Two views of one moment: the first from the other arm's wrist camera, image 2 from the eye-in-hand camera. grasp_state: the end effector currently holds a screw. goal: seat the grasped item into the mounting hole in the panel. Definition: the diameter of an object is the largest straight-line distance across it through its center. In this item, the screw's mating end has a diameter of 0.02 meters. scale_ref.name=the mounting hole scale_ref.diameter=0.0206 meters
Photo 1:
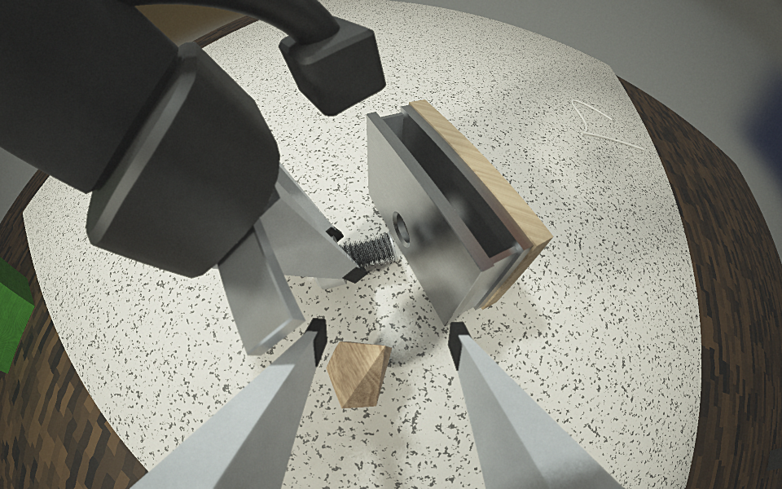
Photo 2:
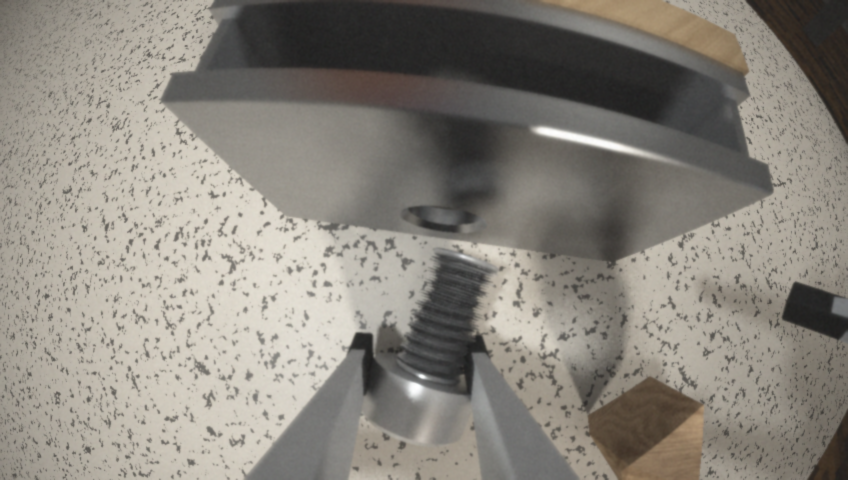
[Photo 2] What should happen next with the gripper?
Swing the screw's rear end 11 degrees right and 6 degrees towards the camera, pivoting on its tip. Shift the screw 7.8 mm left and 2.4 mm towards the camera. Then push it straight in.
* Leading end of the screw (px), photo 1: (393, 245)
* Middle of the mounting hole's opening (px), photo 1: (400, 229)
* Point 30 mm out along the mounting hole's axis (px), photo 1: (357, 245)
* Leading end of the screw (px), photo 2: (466, 258)
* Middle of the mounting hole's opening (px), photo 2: (443, 220)
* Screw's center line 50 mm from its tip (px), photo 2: (409, 421)
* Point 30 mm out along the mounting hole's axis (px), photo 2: (428, 328)
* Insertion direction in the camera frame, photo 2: [0.14, -0.96, 0.24]
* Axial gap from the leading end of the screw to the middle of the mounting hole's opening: 9.3 mm
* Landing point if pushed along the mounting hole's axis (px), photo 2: (470, 226)
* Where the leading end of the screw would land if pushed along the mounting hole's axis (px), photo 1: (406, 240)
